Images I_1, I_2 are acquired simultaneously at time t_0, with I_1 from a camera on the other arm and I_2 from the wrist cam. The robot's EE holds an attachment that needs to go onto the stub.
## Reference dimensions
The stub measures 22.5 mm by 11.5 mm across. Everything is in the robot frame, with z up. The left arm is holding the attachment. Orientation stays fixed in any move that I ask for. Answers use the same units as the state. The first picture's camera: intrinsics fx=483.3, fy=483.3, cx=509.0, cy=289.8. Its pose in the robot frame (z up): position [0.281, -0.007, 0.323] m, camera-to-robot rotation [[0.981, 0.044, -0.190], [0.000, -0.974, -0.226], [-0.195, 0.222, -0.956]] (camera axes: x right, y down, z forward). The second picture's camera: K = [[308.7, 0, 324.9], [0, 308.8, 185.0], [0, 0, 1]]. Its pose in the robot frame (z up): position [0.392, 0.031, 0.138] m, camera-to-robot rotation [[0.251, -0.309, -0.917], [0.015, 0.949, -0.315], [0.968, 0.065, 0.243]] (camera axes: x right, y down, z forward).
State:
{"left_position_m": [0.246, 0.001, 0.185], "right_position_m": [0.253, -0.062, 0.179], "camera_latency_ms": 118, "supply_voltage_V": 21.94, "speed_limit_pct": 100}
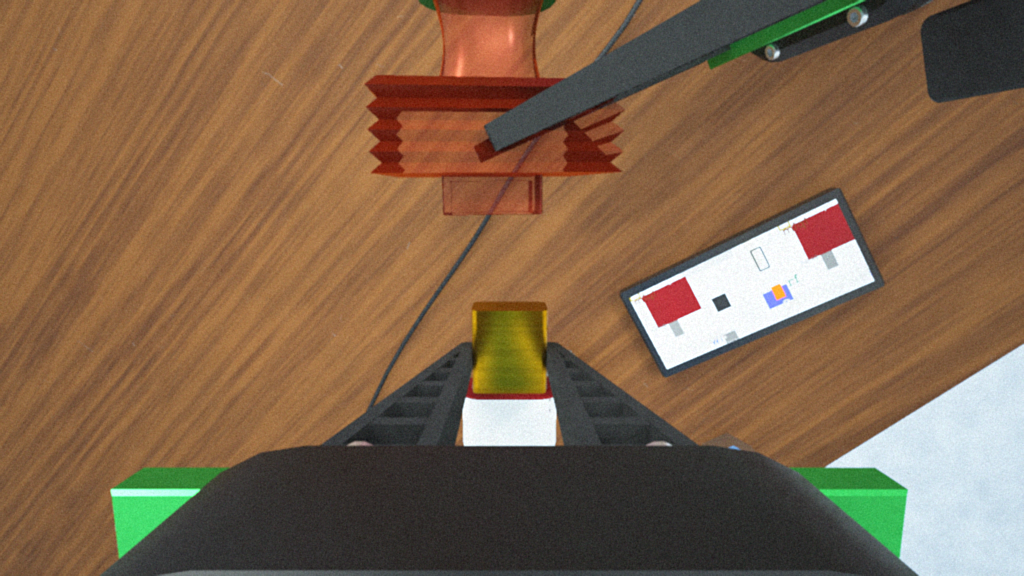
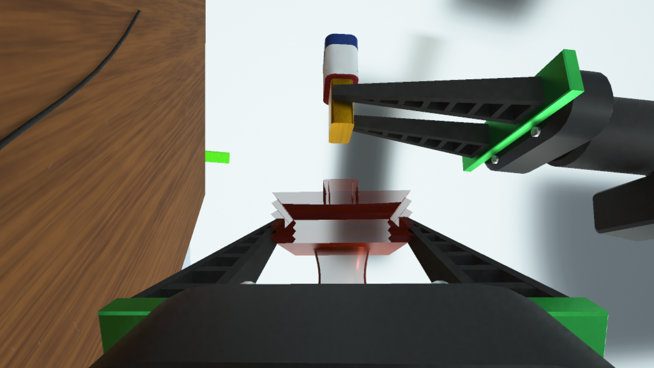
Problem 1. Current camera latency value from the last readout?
118 ms
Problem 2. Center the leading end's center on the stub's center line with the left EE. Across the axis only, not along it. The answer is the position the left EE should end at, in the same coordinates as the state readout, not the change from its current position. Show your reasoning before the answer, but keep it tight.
Now at [0.246, 0.001, 0.185]
Move by [0.005, 0.000, -0.001]
x: 0.246 + 0.005 = 0.251
y: 0.001 + 0.000 = 0.001
z: 0.185 - 0.001 = 0.184
=> [0.251, 0.001, 0.184]
